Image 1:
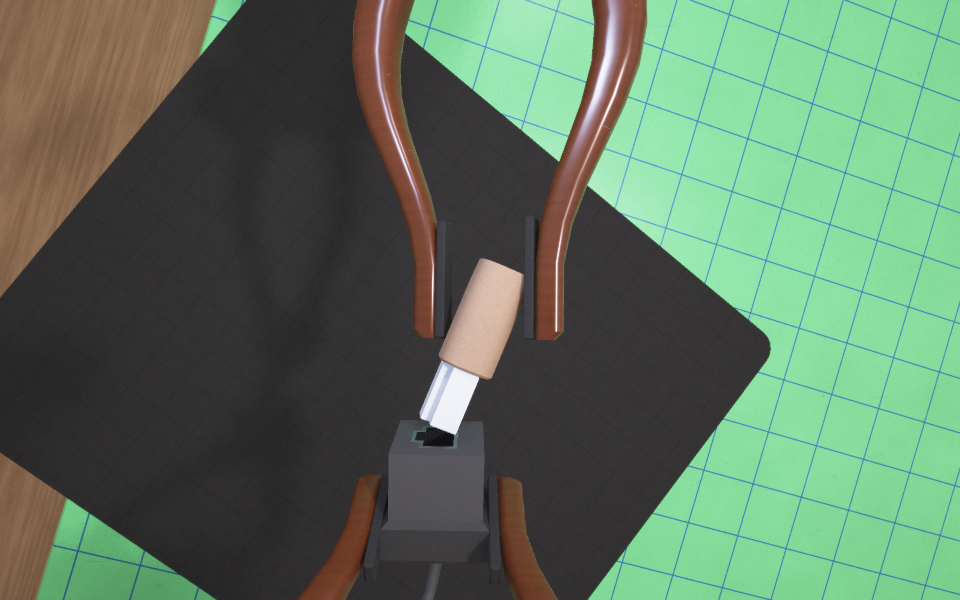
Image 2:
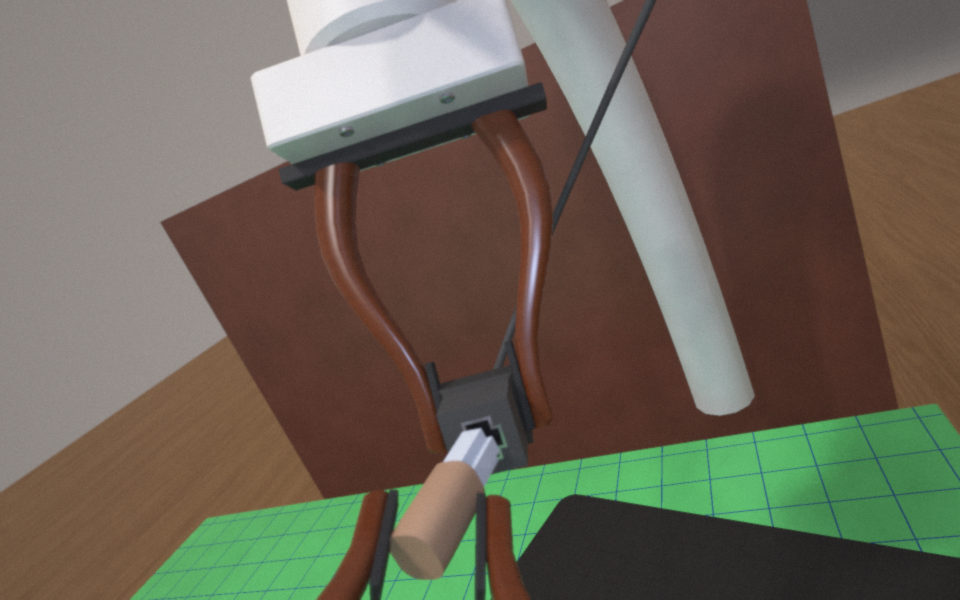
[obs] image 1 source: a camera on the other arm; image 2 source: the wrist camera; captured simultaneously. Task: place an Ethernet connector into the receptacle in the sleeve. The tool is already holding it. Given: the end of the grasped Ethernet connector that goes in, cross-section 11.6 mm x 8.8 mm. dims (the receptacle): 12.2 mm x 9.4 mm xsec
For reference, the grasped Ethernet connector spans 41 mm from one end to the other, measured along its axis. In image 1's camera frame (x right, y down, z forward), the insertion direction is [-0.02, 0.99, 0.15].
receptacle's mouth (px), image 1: (439, 436)
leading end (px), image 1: (440, 424)
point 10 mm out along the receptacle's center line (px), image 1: (439, 397)
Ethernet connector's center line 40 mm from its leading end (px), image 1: (502, 274)
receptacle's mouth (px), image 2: (482, 440)
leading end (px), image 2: (480, 445)
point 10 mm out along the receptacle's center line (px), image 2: (479, 456)
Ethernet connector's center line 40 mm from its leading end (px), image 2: (417, 553)
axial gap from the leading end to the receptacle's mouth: 3.3 mm
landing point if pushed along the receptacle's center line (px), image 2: (481, 440)
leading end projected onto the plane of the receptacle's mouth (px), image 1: (440, 437)
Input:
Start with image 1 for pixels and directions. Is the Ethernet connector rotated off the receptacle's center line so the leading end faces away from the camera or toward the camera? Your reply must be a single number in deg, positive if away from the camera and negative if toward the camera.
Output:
-8
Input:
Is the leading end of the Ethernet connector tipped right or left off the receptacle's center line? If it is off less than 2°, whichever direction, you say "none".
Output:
left
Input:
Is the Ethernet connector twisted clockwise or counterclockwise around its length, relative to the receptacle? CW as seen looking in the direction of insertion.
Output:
counterclockwise
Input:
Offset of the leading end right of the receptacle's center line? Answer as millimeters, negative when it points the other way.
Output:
0.2
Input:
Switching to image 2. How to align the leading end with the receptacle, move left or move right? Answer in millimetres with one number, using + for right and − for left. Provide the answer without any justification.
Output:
0.2
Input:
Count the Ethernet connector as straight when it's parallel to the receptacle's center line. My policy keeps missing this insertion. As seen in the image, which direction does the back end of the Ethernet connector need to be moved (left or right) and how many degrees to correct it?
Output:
Right, 15 degrees
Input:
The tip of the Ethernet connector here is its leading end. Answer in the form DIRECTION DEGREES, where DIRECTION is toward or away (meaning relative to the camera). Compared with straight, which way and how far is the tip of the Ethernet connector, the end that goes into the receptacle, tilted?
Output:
toward 18
